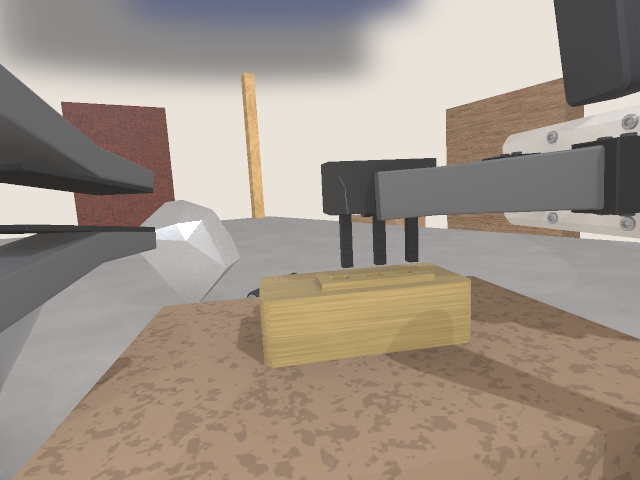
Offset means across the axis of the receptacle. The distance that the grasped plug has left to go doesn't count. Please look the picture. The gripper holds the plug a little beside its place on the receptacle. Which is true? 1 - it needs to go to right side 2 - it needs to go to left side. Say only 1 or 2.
2

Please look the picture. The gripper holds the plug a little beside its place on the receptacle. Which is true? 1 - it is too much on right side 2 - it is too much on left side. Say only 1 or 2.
1

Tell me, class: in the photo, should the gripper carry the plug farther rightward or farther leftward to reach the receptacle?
It should carry it farther leftward.
